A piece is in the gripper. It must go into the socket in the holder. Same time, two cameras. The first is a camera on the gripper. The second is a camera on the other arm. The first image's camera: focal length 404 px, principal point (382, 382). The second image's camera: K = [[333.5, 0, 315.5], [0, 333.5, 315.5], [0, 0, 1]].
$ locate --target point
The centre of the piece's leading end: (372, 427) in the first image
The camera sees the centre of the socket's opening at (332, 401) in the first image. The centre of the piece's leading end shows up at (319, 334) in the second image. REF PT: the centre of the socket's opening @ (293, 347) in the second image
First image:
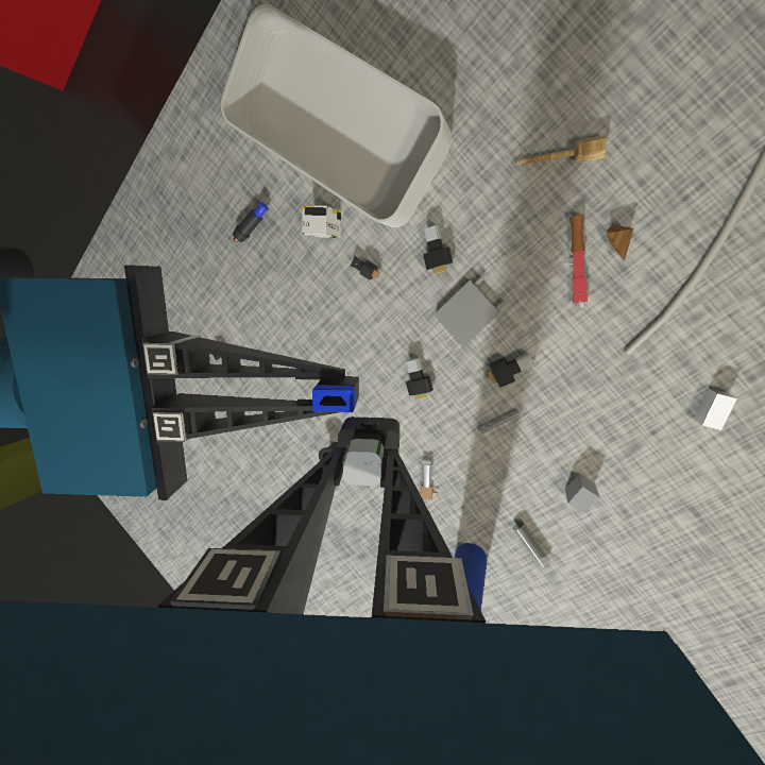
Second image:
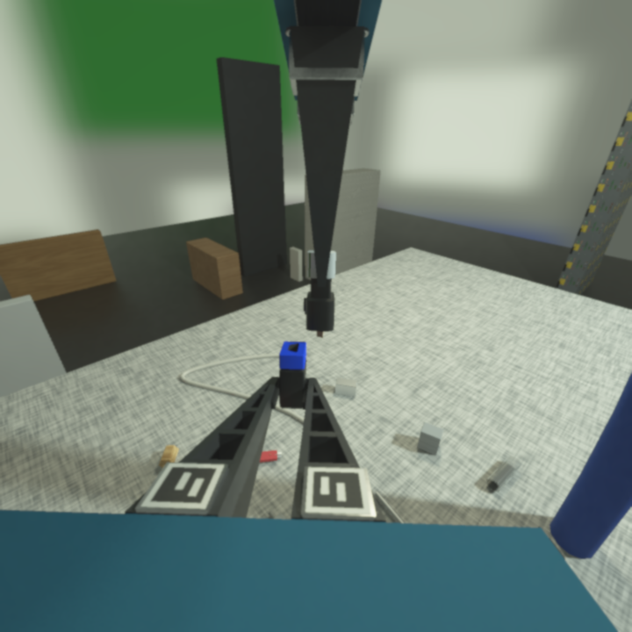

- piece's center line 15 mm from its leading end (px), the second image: (320, 309)
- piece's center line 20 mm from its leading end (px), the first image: (368, 442)
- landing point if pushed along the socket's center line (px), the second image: (319, 336)

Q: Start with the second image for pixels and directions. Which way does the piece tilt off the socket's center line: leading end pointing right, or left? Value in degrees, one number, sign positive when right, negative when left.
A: 0
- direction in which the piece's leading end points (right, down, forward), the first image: [0.07, -0.26, 0.96]
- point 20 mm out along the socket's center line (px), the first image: (325, 413)
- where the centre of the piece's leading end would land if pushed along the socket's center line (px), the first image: (372, 426)

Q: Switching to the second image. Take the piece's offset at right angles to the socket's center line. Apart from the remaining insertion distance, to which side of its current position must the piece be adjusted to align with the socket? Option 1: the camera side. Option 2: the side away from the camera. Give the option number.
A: 1
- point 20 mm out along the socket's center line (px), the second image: (293, 309)
